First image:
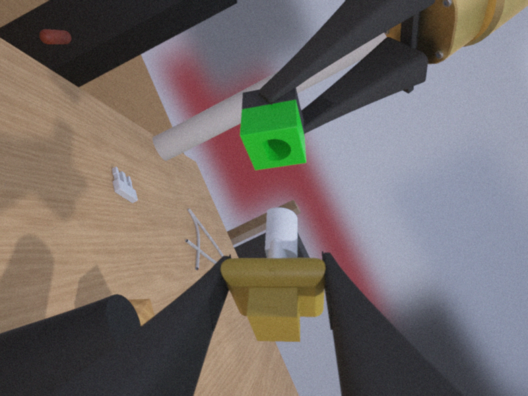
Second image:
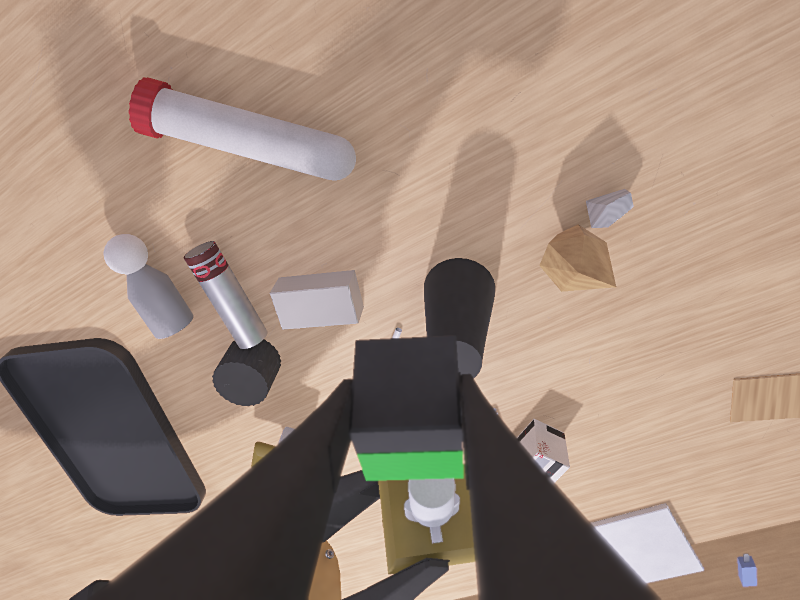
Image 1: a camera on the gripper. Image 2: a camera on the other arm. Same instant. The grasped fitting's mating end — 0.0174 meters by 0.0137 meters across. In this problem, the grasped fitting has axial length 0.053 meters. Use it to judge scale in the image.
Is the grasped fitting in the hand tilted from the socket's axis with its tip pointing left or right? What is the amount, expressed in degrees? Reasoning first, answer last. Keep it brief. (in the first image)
Tip at (279, 217)
50 mm back along its center line: (275, 322)
If it were straight, that would be at (280, 324)
The difference has a component of 4.3 px left
At about 2.5 px/mm, that's 4.3 / 2.5 = 1.7 mm
Its back end leans asin(1.7 / 50) = 2° that way, so its tip points right
So: 2° right

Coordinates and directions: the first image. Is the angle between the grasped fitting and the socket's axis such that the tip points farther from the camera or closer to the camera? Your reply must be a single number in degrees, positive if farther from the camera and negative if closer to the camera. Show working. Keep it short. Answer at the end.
Tip at (279, 217)
50 mm back along its center line: (275, 322)
If it were straight, that would be at (280, 324)
The difference has a component of 1.5 px closer to the camera
At about 0.7 px/mm, that's 1.5 / 0.7 = 2.1 mm
Its back end leans asin(2.1 / 50) = 2° that way, so its tip points farther from the camera
So: +2

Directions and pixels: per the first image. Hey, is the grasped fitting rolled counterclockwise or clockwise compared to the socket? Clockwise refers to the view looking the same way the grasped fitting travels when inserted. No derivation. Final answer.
clockwise

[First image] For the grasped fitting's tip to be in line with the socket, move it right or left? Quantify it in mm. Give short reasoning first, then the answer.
Tip at (279, 217), socket at (274, 150)
Gap along the axis ≈ 39.5 mm
Pushed straight in, it lands at (278, 153)
Its miss has a component of 3.9 px right
Scale that way ≈ 1.88 px/mm
Offset = 3.9 / 1.88 = 2.1 mm
So: 2.1 mm left

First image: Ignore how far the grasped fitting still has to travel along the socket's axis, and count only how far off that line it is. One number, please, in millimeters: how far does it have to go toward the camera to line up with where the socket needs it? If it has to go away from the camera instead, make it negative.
+3.0 mm

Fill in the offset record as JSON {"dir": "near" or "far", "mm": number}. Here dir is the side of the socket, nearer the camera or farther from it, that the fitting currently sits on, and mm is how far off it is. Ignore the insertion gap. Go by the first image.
{"dir": "far", "mm": 3.0}
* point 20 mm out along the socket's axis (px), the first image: (274, 180)
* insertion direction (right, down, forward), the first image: [0.02, -0.82, 0.57]
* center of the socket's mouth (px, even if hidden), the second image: (414, 434)
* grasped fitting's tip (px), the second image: (431, 485)
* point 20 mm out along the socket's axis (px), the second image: (418, 460)
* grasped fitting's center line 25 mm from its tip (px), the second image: (432, 507)
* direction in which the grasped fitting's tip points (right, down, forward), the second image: [-0.05, -0.62, -0.78]
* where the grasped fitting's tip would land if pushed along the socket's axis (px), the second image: (424, 438)
